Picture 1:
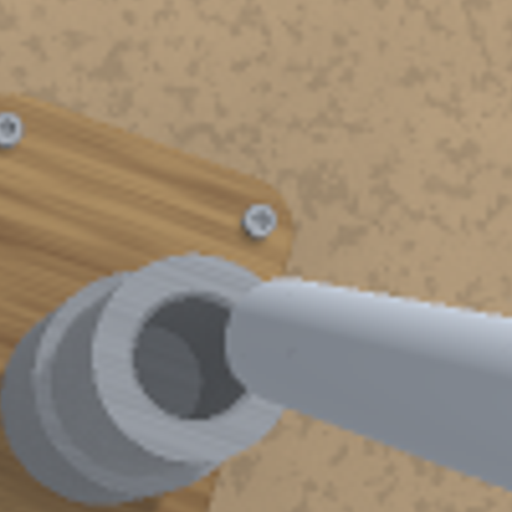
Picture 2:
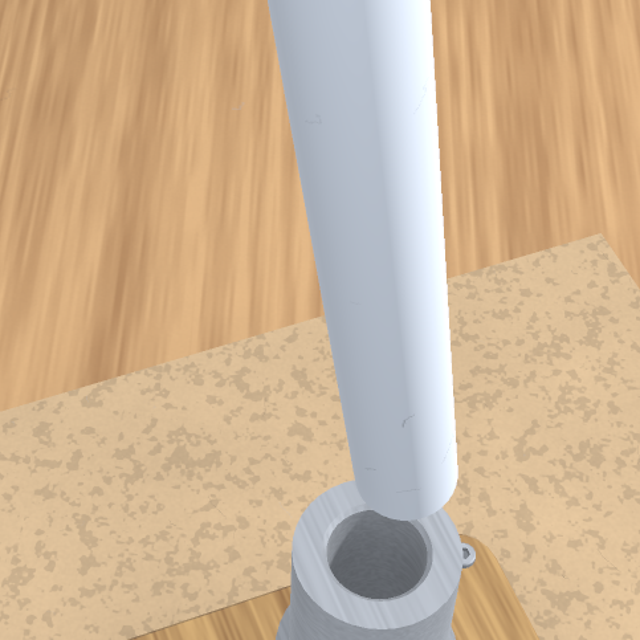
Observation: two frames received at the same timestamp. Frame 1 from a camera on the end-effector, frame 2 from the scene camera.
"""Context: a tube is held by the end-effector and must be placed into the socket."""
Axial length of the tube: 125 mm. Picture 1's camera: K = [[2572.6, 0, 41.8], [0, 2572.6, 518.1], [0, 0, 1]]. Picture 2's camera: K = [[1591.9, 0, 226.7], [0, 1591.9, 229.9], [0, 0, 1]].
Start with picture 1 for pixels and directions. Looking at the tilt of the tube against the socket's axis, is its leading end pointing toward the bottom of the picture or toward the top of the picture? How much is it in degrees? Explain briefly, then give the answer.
Leading end at (285, 340)
50 mm back along its center line: (448, 385)
If it were straight, that would be at (442, 273)
The difference has a component of 111.0 px toward the bottom of the picture
At about 12.71 px/mm, that's 111.0 / 12.71 = 8.7 mm
Its back end leans asin(8.7 / 50) = 10° that way, so its leading end points toward the top of the picture
Answer: 10° up
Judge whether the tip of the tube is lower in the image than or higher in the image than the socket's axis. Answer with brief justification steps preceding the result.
Leading end at (285, 340), socket at (195, 358)
Gap along the axis ≈ 24.1 mm
Pushed straight in, it lands at (230, 364)
Its miss has a component of 5.8 px toward the bottom of the picture
Scale that way ≈ 9.35 px/mm
Offset = 5.8 / 9.35 = 0.6 mm
Answer: Lower
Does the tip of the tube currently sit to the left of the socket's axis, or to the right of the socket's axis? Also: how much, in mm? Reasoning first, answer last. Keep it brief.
Leading end at (285, 340), socket at (195, 358)
Gap along the axis ≈ 24.1 mm
Pushed straight in, it lands at (230, 364)
Its miss has a component of 34.6 px right
Scale that way ≈ 9.17 px/mm
Offset = 34.6 / 9.17 = 3.8 mm
Answer: 3.8 mm right
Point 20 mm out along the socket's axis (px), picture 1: (238, 338)
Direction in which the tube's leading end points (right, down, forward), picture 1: [-0.16, -0.14, 0.98]
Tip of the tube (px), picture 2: (405, 472)
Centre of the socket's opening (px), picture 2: (377, 551)
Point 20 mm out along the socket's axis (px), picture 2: (386, 467)
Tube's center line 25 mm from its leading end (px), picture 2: (393, 369)
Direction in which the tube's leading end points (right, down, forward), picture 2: [0.14, 0.56, 0.82]
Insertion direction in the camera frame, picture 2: [0.02, 0.66, 0.75]
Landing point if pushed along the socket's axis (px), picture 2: (393, 573)
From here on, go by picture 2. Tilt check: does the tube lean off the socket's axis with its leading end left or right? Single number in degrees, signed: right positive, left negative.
+6
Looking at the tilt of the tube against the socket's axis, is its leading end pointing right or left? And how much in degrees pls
6° right
